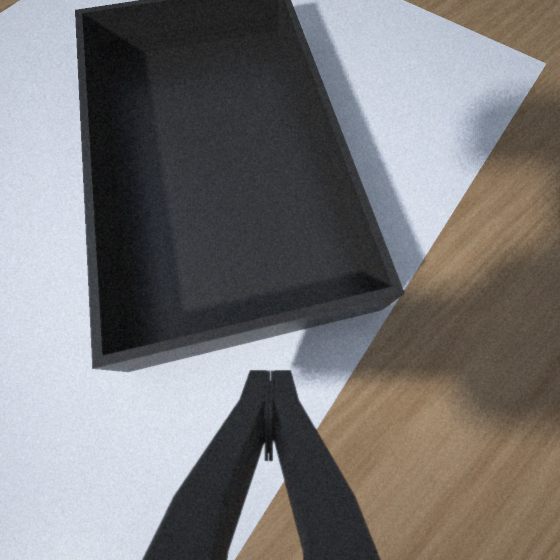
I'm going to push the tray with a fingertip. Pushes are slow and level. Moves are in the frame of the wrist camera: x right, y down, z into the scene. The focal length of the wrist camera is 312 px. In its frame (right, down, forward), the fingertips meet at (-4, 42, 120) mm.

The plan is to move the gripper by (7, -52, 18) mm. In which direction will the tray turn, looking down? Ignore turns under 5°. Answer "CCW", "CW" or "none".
CCW

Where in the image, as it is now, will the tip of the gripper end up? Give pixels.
(288, 257)

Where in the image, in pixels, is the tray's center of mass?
(218, 156)

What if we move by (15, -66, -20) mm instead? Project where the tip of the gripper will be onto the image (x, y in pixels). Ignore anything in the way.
(315, 205)

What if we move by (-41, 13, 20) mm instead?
(179, 402)

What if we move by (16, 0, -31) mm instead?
(325, 428)

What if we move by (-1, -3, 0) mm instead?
(269, 382)
